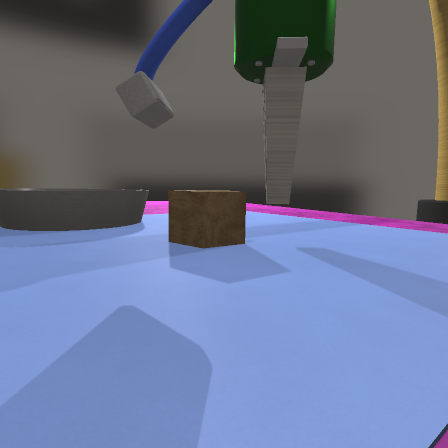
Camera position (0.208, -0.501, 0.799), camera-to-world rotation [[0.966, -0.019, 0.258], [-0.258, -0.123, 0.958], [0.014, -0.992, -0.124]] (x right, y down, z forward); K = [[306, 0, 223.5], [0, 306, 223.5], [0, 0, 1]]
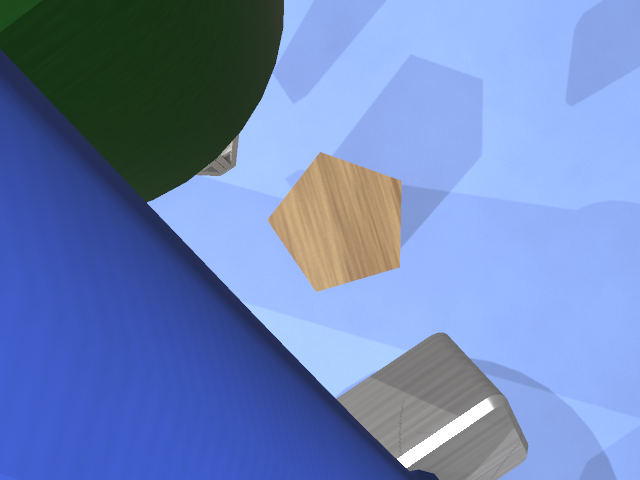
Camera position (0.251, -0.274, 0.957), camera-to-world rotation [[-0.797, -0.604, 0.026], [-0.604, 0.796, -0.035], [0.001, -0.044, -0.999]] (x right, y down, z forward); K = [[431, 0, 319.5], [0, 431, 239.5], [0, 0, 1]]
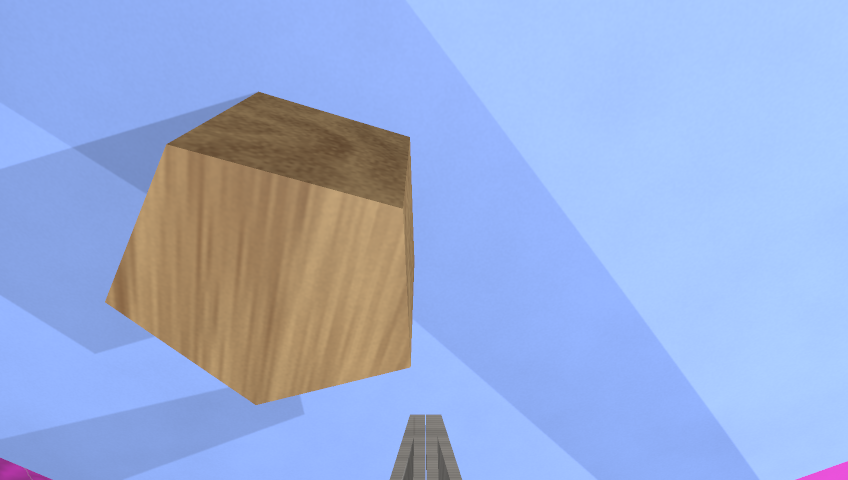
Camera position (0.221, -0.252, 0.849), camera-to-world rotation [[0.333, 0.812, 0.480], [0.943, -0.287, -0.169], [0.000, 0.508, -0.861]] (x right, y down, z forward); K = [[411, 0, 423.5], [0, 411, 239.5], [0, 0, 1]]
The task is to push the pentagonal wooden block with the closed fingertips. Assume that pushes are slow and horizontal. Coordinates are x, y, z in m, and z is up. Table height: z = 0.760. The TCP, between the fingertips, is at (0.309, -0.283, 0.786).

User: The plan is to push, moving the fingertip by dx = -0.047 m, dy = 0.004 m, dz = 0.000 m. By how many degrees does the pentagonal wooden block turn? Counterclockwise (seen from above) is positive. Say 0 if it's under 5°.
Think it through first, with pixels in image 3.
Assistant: The push goes from (425, 436) to (361, 288).
In image 3, it goes mostly up.
The center of mass is at (299, 244). Projected to the push's height, it's at (287, 267).
The push's line passes right of the center of mass.
Pushing up, right of the center of mass, turns it counterclockwise.
Answer: 23
